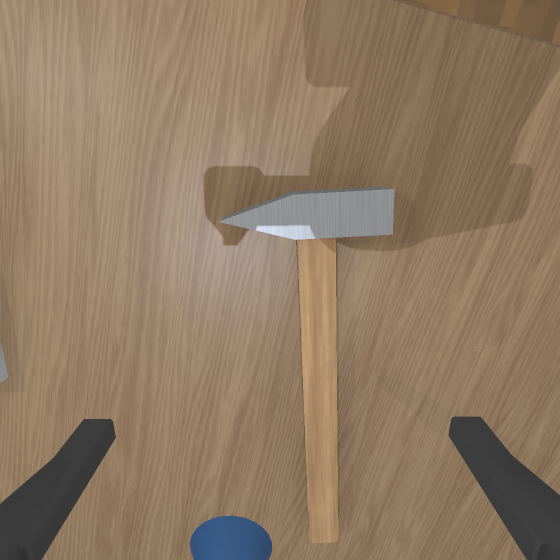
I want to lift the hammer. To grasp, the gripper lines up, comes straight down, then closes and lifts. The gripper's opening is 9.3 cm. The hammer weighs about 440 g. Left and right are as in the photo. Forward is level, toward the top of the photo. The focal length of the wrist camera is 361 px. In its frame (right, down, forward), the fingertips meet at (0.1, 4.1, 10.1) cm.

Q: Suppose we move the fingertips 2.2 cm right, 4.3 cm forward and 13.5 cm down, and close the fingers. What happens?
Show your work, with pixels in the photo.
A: Open fingertips: (240, 214) and (395, 213)
Their height above the table: 1.0 cm
Way in: a finger hits the hammer at (237, 222).
Answer: A finger hits the hammer on the way in.
